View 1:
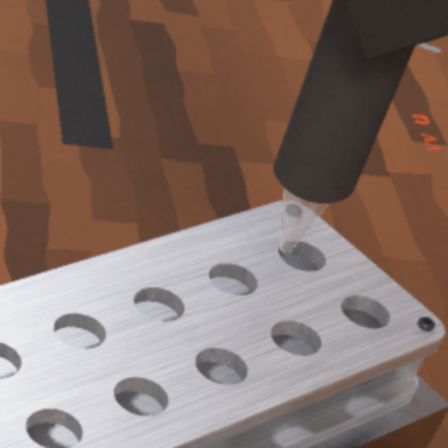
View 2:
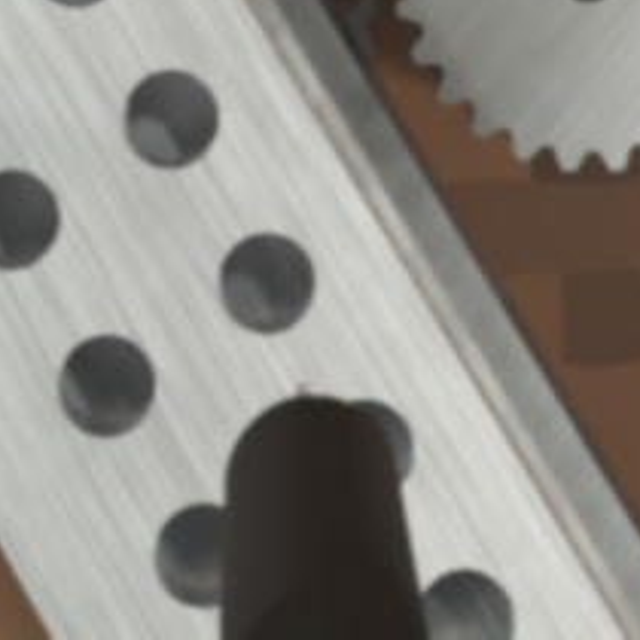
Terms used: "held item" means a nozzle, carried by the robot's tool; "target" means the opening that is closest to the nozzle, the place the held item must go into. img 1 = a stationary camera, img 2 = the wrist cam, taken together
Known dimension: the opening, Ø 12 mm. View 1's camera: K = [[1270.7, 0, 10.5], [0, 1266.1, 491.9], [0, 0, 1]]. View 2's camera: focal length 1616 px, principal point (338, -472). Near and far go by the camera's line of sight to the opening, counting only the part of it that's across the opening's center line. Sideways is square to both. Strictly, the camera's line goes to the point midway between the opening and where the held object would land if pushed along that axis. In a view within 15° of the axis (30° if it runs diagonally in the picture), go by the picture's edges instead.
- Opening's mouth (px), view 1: (221, 366)
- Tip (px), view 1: (285, 250)
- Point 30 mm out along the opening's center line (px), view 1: (261, 257)
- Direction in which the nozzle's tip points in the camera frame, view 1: [-0.13, 0.62, 0.77]
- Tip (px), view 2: (304, 393)
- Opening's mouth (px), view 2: (267, 283)
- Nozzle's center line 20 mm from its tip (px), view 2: (312, 496)
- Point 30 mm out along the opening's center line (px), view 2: (254, 388)
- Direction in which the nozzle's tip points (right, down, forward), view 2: [-0.05, 0.09, 0.99]
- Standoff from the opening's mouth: 36.2 mm
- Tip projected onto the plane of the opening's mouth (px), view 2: (310, 266)
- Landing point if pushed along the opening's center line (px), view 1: (234, 383)
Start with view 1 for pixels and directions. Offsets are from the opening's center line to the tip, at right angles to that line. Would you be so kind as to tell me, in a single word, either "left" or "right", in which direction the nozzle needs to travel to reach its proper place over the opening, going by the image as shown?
left
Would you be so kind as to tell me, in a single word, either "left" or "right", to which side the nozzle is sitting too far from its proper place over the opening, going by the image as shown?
right
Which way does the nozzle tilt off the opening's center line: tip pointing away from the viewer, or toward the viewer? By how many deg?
3° away
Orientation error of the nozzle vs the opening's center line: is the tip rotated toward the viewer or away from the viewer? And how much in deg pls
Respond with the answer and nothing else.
3° away
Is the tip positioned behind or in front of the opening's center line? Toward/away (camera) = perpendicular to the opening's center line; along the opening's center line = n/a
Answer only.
In front
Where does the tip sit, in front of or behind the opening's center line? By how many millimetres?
4.2 mm in front
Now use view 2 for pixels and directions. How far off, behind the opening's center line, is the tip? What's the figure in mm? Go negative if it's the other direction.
-2.5
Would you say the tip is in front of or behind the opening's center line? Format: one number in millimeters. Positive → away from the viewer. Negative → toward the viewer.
-2.5
